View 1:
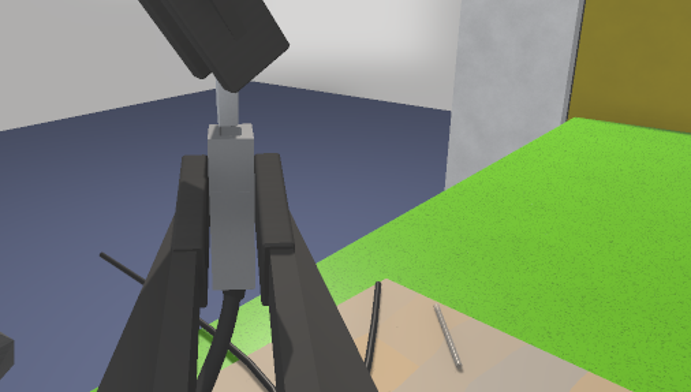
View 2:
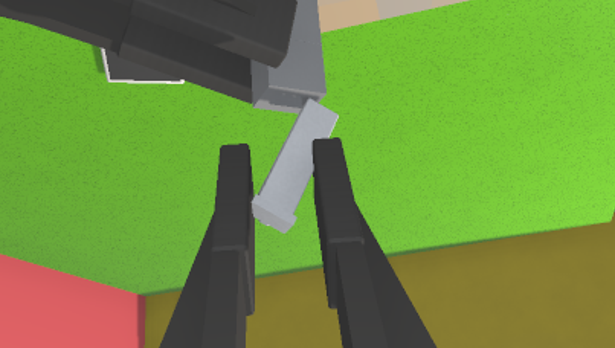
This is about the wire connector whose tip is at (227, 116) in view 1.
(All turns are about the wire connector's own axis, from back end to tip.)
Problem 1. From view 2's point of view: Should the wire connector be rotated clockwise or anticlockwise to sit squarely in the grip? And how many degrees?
anticlockwise, 22°
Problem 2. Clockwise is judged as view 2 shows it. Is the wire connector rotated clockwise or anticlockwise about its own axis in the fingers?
clockwise
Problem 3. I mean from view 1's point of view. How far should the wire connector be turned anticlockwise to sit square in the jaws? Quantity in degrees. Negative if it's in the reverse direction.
+22
